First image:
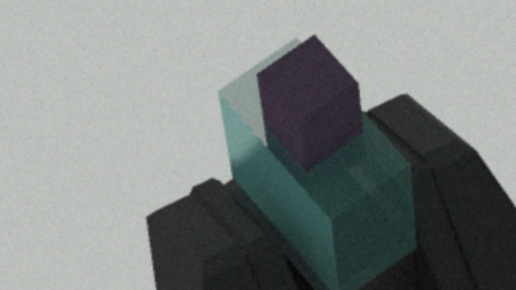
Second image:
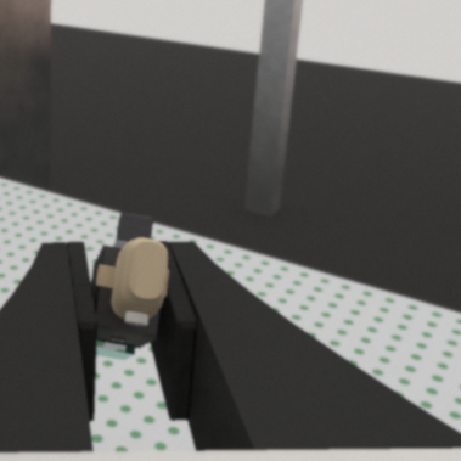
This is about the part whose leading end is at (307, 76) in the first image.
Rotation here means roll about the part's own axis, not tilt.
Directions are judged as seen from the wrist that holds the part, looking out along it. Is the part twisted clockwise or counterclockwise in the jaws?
Clockwise
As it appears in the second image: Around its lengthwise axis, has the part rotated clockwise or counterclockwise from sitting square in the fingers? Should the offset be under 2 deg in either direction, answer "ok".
Clockwise
